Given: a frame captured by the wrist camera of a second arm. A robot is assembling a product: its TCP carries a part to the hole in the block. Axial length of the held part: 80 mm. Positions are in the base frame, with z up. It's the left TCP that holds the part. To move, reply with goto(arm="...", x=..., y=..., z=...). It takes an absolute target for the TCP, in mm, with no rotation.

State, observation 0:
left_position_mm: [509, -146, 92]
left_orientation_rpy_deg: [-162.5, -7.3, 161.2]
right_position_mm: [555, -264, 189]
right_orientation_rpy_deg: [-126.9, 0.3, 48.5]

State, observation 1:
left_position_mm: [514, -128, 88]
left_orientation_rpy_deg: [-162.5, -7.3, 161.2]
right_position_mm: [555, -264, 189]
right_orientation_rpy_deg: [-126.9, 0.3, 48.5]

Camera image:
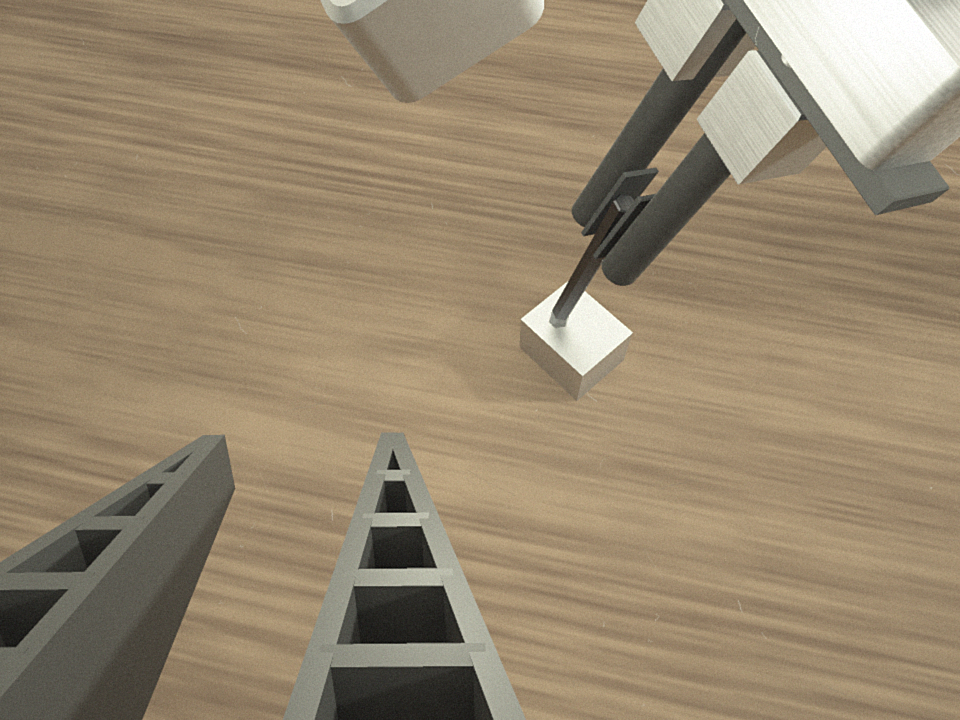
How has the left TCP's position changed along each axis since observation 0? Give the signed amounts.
[5, 18, -4]
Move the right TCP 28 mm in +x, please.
goto(arm="right", x=583, y=-264, z=189)
